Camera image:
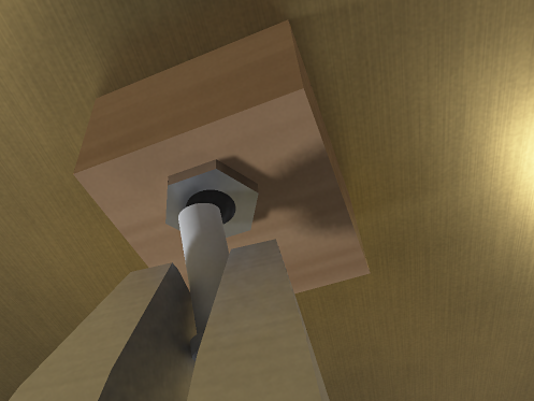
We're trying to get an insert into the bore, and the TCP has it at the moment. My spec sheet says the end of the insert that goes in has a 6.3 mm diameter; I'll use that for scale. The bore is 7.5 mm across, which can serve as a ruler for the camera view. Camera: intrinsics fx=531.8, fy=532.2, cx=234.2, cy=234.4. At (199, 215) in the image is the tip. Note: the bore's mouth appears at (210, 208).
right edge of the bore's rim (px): (235, 209)
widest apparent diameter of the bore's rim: 50 px
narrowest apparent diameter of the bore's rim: 37 px
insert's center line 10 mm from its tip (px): (210, 274)
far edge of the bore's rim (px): (210, 226)
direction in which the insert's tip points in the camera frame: [-0.19, -0.84, 0.51]
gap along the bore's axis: 1 mm
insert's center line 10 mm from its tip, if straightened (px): (197, 266)
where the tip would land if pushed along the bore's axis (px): (199, 210)
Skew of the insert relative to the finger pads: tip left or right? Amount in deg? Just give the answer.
left, 5 degrees
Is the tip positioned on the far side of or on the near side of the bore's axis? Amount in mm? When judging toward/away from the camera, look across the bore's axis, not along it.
0 mm
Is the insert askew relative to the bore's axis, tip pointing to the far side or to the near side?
near side
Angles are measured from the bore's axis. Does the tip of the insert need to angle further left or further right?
Further right
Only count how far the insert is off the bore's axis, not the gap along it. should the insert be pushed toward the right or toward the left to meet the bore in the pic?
toward the right
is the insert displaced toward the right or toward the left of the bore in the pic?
toward the left
